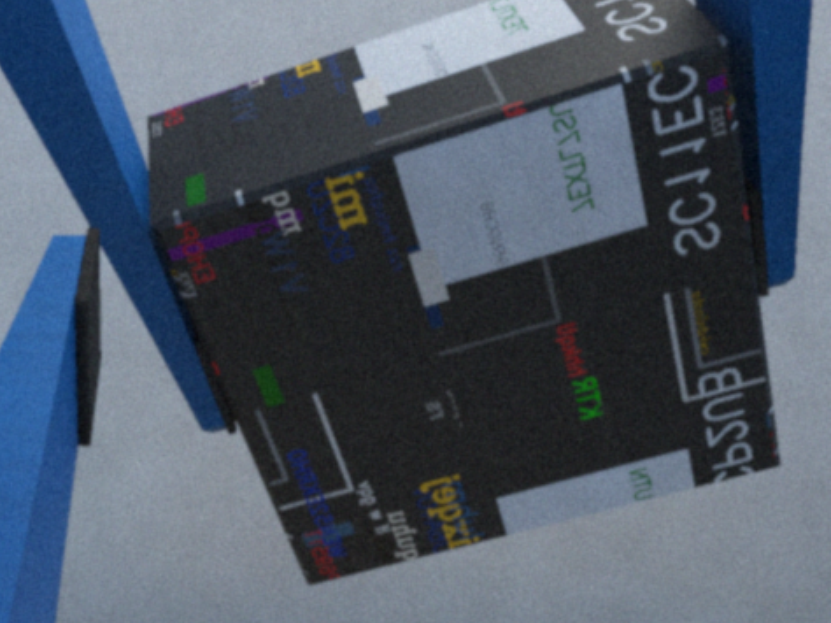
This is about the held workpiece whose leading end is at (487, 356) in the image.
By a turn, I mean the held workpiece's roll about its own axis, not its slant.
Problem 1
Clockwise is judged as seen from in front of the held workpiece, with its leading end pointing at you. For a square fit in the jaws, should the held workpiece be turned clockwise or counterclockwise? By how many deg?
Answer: 2° clockwise
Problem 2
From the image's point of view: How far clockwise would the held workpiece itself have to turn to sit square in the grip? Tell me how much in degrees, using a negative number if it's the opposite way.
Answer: 2
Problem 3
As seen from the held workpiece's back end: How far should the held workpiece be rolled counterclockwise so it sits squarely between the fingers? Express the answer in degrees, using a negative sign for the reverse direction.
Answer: 2
